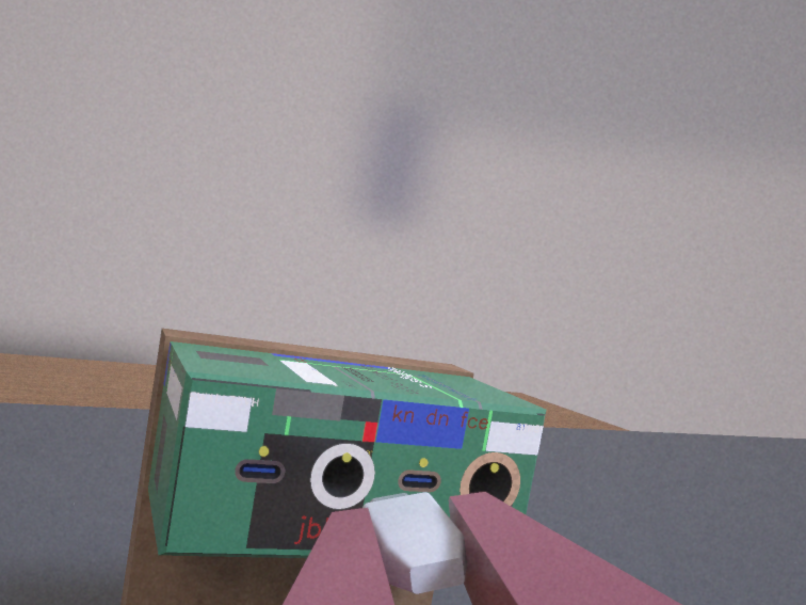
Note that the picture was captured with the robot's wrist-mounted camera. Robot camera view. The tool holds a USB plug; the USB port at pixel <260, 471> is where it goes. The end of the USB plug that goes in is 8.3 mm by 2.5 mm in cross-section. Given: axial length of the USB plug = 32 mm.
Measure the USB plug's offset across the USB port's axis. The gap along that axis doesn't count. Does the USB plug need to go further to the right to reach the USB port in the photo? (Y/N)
N
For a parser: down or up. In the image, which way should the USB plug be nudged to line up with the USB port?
up
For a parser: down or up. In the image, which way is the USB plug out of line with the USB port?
down
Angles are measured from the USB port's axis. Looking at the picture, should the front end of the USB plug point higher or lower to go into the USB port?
higher
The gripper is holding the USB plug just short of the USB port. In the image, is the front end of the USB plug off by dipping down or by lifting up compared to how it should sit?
down
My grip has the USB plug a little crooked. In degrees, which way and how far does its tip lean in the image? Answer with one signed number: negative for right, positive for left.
-9°
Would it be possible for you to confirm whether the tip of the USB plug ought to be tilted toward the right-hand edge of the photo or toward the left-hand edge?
It ought to be tilted toward the left-hand edge.
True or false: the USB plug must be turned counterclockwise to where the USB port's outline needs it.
False
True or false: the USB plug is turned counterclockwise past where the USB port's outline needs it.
True
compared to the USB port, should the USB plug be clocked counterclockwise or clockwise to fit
clockwise
